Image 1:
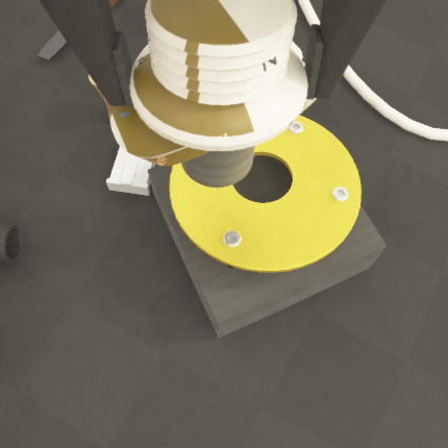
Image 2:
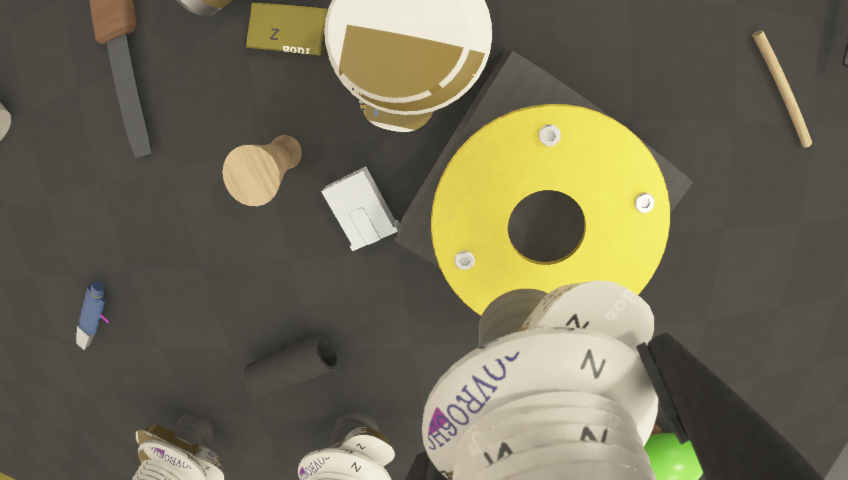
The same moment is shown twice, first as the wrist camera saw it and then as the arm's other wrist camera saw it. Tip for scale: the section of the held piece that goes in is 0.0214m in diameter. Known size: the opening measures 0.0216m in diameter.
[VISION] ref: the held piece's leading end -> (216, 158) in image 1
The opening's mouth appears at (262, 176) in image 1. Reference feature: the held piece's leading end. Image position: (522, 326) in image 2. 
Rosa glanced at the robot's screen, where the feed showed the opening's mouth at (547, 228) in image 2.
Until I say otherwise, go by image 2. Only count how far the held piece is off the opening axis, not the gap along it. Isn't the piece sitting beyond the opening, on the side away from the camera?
Yes
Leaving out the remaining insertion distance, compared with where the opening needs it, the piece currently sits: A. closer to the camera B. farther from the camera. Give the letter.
B
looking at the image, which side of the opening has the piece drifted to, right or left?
left
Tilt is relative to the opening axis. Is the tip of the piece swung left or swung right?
It's swung left.
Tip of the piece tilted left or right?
Left
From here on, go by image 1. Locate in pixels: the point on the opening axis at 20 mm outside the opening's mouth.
(265, 141)
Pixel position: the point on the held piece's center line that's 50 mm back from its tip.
(220, 26)
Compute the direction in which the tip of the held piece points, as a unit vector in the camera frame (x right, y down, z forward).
[-0.06, 0.39, 0.92]
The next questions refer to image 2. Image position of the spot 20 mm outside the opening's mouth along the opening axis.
(557, 259)
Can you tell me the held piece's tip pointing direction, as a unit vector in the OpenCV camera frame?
[0.08, -0.38, 0.92]
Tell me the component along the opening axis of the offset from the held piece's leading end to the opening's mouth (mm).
23 mm
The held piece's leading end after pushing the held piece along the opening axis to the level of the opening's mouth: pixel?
(517, 281)
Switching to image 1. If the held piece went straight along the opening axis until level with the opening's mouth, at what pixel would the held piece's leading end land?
(219, 199)
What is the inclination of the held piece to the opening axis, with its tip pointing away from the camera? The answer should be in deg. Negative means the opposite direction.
+1.4
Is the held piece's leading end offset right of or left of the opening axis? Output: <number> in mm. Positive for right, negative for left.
-15
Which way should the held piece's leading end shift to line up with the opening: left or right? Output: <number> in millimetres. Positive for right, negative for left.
+15
